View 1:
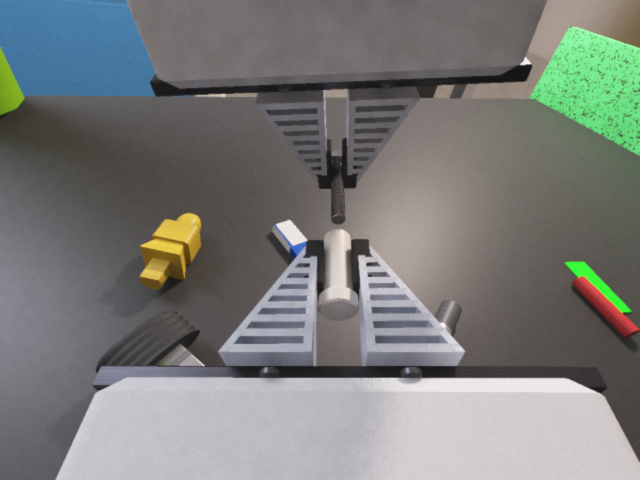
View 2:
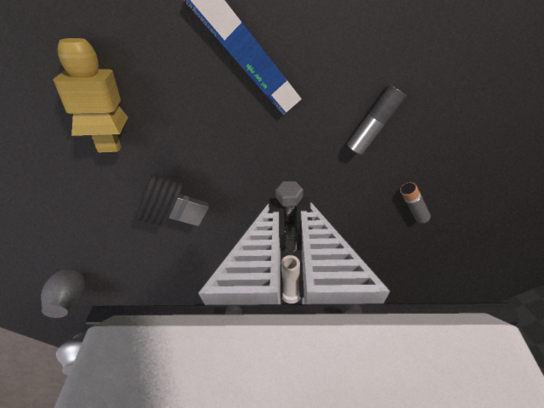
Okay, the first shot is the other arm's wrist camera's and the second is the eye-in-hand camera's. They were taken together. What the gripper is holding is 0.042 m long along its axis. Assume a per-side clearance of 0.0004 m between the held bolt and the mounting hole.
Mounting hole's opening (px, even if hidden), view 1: (337, 238)
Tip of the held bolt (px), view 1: (338, 220)
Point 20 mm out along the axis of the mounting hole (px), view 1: (336, 204)
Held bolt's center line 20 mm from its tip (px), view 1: (337, 187)
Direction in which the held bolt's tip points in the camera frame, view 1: [-0.02, 0.77, -0.64]
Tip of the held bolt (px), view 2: (290, 248)
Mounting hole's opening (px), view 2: (290, 263)
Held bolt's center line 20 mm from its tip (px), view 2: (290, 223)
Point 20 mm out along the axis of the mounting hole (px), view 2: (289, 238)
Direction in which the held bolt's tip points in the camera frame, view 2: [0.06, 0.67, 0.74]
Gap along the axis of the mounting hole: 11.4 mm
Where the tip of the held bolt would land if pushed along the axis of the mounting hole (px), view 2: (291, 261)
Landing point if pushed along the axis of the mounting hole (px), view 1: (338, 240)
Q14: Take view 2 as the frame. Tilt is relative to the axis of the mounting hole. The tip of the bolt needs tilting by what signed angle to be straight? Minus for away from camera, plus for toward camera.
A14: +3.5°
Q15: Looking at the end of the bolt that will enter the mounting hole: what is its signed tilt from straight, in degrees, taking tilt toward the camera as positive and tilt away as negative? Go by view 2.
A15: -3.5°
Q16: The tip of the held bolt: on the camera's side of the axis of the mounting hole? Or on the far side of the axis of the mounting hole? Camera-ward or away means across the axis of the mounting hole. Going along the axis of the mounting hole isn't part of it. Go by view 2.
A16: Far side
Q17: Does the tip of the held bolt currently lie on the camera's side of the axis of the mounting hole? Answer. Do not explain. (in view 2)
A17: No
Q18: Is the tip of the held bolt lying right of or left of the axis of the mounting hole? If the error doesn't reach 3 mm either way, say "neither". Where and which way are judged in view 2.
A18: neither
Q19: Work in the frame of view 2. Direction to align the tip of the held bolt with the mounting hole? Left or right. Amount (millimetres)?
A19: 0.5 mm left
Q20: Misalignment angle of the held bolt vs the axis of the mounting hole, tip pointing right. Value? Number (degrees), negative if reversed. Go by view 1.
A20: 0.0
